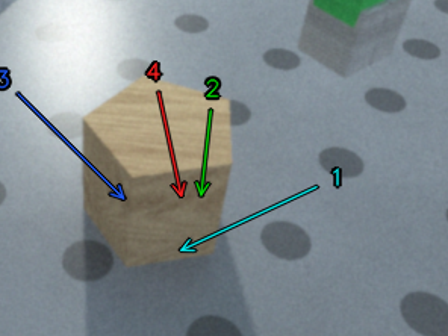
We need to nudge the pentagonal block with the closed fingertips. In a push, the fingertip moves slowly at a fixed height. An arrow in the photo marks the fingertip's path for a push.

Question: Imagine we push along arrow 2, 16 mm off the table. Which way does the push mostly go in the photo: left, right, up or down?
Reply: down

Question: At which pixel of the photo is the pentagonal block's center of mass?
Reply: (158, 172)

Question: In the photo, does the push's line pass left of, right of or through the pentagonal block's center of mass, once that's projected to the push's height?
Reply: Right of it

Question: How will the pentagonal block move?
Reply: It slides, and turns clockwise by about 45° (seen from above).
